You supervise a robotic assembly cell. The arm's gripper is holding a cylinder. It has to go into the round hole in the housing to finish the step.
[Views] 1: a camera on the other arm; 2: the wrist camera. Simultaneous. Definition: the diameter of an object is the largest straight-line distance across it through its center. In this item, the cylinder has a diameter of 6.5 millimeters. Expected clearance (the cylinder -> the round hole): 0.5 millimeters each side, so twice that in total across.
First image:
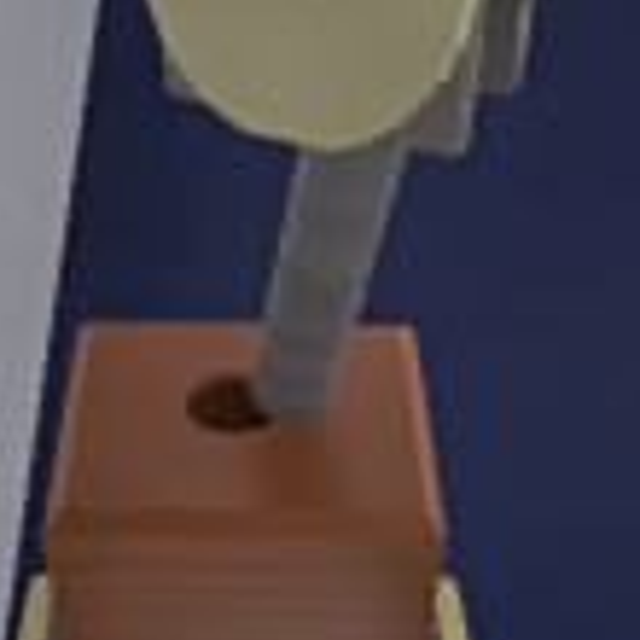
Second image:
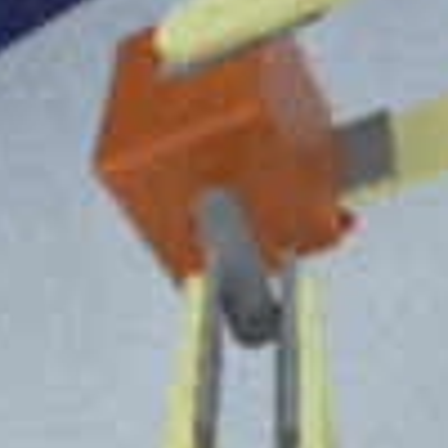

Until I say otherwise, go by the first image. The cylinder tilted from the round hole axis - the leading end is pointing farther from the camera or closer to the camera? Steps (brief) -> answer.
If it were straight, the cylinder would be seen about 55° from end-on
It's seen about 40° from end-on
Its rear end leans 55 - 40 = 15° closer to the camera, so its leading end points farther from the camera
=> Farther
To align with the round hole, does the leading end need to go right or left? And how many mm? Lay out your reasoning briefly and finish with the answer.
Leading end at (289, 395), round hole at (232, 401)
Gap along the axis ≈ 2.0 mm
Pushed straight in, it lands at (288, 416)
Its miss has a component of 57.0 px right
Scale that way ≈ 12.39 px/mm
Offset = 57.0 / 12.39 = 4.6 mm
=> Left, 4.6 mm
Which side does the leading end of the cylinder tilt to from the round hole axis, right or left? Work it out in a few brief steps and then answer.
Leading end at (289, 395)
20 mm back along its center line: (340, 201)
If it were straight, that would be at (298, 150)
The difference has a component of 40.2 px right
At about 14.95 px/mm, that's 40.2 / 14.95 = 2.7 mm
Its rear end leans asin(2.7 / 20) = 8° that way, so its leading end points left
=> Left
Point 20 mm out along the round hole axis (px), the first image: (232, 164)
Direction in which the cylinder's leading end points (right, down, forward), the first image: [-0.13, 0.48, 0.87]
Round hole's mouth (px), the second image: (216, 221)
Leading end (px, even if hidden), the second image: (214, 203)
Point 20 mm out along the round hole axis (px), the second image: (209, 312)
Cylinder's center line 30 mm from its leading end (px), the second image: (248, 301)
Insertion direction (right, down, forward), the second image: [0.04, -0.69, 0.72]
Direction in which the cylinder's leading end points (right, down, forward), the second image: [-0.15, -0.50, 0.86]
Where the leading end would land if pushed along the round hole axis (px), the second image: (214, 195)
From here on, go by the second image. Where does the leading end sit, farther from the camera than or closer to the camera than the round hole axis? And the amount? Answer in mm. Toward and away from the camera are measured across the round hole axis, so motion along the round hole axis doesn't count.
Closer, 5.0 mm
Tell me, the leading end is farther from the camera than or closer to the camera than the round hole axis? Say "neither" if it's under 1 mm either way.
Closer
